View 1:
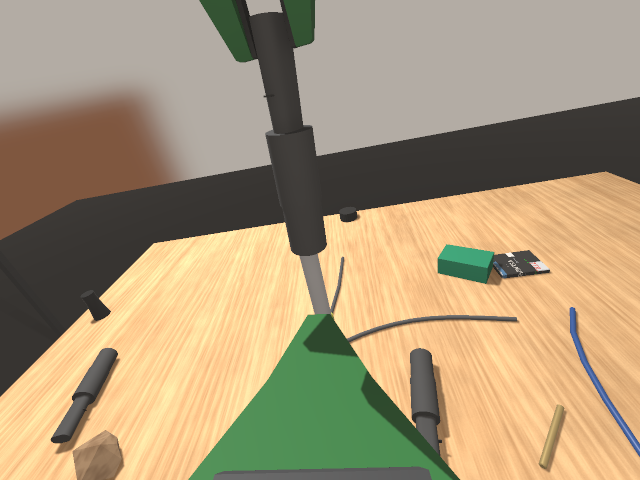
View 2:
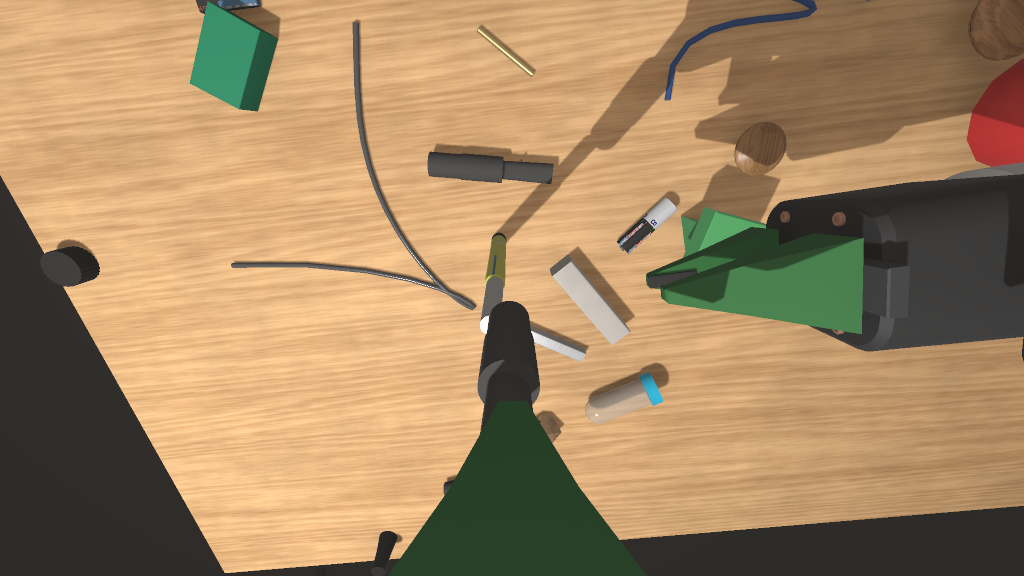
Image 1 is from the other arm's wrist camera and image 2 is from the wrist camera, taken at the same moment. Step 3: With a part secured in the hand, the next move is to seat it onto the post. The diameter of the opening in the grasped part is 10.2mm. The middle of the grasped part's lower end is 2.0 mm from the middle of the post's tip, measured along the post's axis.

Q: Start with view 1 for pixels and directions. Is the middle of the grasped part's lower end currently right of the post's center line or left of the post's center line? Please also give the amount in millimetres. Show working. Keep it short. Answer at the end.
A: Leading end at (308, 246), post at (305, 242)
Gap along the axis ≈ 2.0 mm
Pushed straight on, it lands at (309, 249)
Its miss has a component of 2.4 px right
Scale that way ≈ 2.0 px/mm
Offset = 2.4 / 2.0 = 1.2 mm
Answer: right, 1.2 mm
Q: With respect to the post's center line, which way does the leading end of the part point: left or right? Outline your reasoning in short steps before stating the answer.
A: Leading end at (308, 246)
50 mm back along its center line: (290, 141)
If it were straight, that would be at (283, 142)
The difference has a component of 7.1 px right
At about 2.46 px/mm, that's 7.1 / 2.46 = 2.9 mm
Its tail end leans asin(2.9 / 50) = 3° that way, so its leading end points left
Answer: left
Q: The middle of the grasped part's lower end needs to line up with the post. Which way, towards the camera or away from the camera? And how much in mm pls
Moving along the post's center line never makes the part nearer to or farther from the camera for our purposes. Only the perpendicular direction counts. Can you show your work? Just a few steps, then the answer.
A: View 1: leading end at (308, 246), post at (305, 242)
View 2: leading end at (509, 319), post at (490, 325)
Let g be the gap along the axis, d the offset away from view 1's camera, and s the offset to the right in view 1
s ≈ 1.2 mm
In view 1 it looks -2.5 mm out along the axis: 0.88 g + 0.48 d = -2.5
In view 2 it looks 7.7 mm across the axis (right is positive): -0.92 d - 0.39 s = 7.7
Solving: g = 2.0 mm, d = -8.9 mm
Answer: away, 8.9 mm
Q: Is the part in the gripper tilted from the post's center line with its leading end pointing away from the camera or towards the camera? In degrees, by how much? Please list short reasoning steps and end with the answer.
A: If it were straight, the part would be seen about 61° from end-on
It's seen about 60° from end-on
Its tail end leans 61 - 60 = 1° towards the camera, so its leading end points away from the camera
Answer: away, 1 degree
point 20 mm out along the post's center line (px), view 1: (296, 206)
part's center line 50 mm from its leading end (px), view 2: (508, 379)
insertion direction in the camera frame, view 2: [-0.01, -0.36, 0.93]
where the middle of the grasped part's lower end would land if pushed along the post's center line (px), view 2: (509, 317)
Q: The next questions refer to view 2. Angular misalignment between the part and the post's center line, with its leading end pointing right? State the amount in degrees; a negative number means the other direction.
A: 0
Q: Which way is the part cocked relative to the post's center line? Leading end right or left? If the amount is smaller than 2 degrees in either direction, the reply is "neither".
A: neither
